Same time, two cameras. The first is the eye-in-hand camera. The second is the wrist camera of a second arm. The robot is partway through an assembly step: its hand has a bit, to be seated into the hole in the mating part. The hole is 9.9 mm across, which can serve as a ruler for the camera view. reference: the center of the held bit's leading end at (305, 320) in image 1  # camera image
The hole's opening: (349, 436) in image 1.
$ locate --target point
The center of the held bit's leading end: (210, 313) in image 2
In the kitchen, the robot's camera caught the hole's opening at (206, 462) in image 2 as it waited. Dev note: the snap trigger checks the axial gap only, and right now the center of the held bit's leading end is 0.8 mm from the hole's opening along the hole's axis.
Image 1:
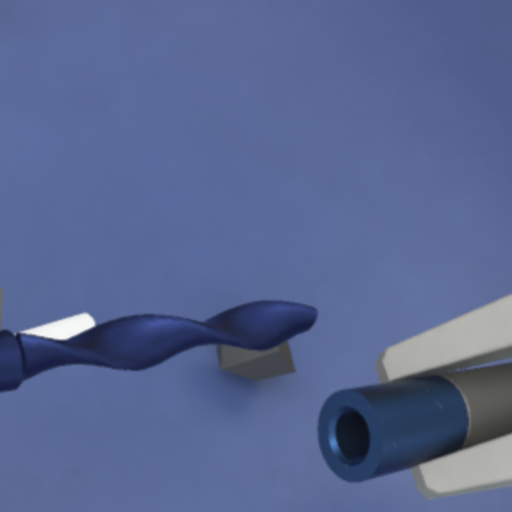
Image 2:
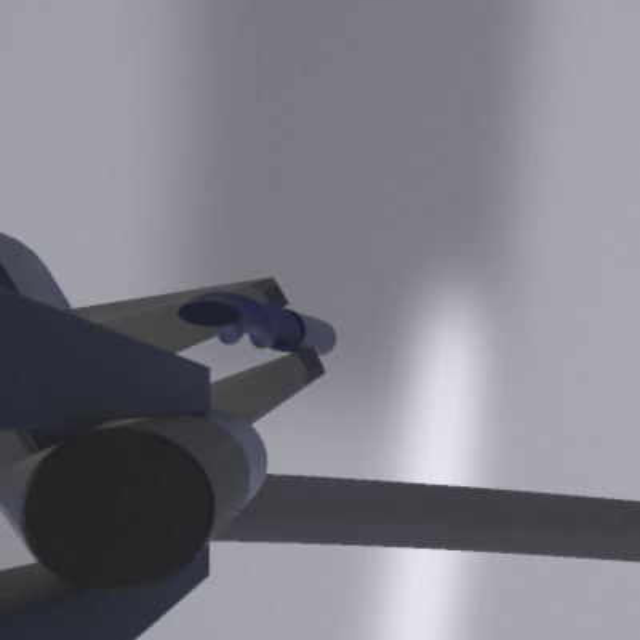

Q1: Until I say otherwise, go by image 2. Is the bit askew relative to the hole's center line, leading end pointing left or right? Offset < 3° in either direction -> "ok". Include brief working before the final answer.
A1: Leading end at (210, 313)
50 mm back along its center line: (277, 328)
If it were straight, that would be at (246, 326)
The difference has a component of 31.1 px right
At about 5.23 px/mm, that's 31.1 / 5.23 = 5.9 mm
Its back end leans asin(5.9 / 50) = 7° that way, so its leading end points left
=> left
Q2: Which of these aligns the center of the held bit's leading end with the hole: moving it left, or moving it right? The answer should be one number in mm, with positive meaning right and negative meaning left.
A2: -1.1
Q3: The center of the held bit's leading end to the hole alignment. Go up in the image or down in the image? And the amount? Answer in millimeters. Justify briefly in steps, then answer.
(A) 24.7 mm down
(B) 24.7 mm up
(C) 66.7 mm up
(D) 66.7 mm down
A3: Leading end at (210, 313), hole at (206, 462)
Gap along the axis ≈ 0.8 mm
Pushed straight in, it lands at (209, 313)
Its miss has a component of 149.0 px up in the image
Scale that way ≈ 6.04 px/mm
Offset = 149.0 / 6.04 = 24.7 mm
=> A
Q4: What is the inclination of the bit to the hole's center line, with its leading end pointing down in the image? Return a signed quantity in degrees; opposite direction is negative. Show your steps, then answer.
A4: Leading end at (210, 313)
50 mm back along its center line: (277, 328)
If it were straight, that would be at (246, 326)
The difference has a component of 2.1 px down in the image
At about 4.66 px/mm, that's 2.1 / 4.66 = 0.5 mm
Its back end leans asin(0.5 / 50) = 1° that way, so its leading end points up in the image
=> -1
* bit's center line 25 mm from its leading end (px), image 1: (185, 336)
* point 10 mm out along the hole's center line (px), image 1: (308, 444)
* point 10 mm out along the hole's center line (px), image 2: (215, 457)
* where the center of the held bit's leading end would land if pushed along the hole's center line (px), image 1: (308, 319)
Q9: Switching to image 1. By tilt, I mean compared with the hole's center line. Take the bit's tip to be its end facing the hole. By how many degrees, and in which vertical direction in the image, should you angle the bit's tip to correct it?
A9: 2° down
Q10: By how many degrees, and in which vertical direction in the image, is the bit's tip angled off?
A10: 2° up
